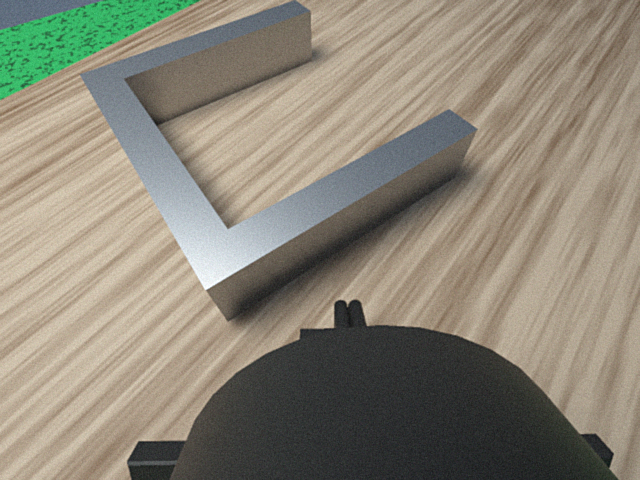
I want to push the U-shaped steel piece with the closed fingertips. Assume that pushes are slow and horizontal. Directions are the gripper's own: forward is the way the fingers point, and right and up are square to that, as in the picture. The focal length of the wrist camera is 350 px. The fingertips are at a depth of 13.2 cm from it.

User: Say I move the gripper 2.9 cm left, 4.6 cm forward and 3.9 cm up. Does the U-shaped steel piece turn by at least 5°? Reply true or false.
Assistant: false
